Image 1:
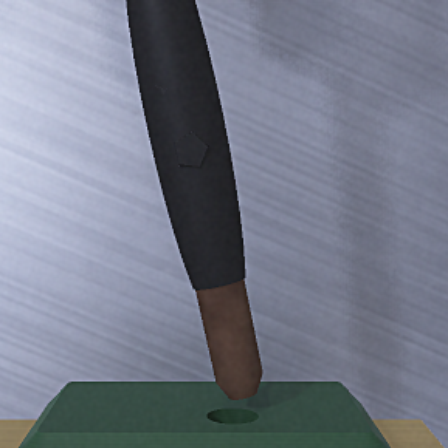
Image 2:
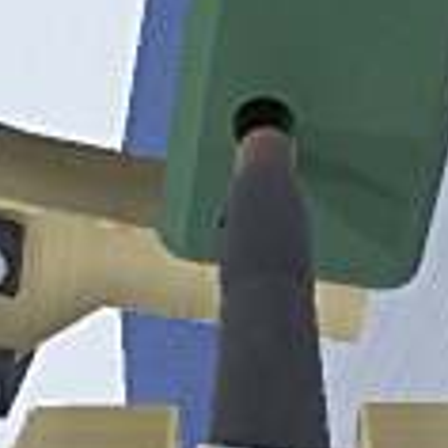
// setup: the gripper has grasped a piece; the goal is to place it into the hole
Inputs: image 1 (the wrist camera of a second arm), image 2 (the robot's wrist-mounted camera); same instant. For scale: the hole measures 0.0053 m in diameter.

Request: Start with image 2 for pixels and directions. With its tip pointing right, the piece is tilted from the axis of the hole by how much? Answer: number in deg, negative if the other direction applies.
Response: -1
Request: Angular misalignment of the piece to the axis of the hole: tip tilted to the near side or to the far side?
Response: Far side
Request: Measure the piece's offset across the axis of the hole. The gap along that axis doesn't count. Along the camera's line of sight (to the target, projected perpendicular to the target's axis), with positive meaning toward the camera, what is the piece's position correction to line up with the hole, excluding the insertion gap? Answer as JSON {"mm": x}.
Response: {"mm": 1}
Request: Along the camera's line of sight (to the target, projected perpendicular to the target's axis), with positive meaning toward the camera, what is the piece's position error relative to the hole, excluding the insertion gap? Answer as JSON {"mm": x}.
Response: {"mm": -1}
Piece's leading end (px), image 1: (243, 394)
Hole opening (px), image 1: (232, 415)
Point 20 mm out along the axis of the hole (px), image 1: (235, 207)
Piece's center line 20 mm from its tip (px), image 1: (199, 188)
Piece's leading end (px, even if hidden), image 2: (266, 150)
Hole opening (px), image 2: (264, 126)
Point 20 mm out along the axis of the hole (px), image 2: (253, 254)
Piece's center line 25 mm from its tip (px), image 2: (267, 252)
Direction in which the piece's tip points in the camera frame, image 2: [0.02, -0.45, 0.89]
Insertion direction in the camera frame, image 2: [0.06, -0.63, 0.78]
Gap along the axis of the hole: 2 mm
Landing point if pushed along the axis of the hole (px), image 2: (267, 137)
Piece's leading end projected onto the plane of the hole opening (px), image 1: (242, 414)
